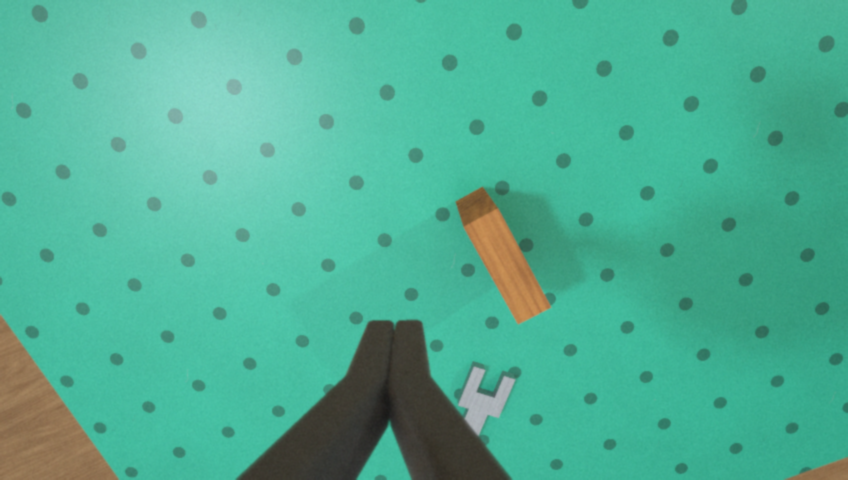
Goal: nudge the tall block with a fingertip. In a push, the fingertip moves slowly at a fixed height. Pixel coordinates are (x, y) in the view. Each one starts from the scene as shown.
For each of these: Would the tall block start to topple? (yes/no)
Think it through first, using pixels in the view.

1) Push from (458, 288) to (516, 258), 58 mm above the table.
Center of mass: (498, 249)
The push is 58 mm up, and the edge of the base is 10 mm past the center of mass.
Tipping takes table friction over about 0.2, and most tables have more.
Answer: yes

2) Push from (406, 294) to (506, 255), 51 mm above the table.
Center of mass: (498, 249)
The push is 51 mm up, and the edge of the base is 10 mm past the center of mass.
Tipping takes table friction over about 0.2, and most tables have more.
Answer: yes
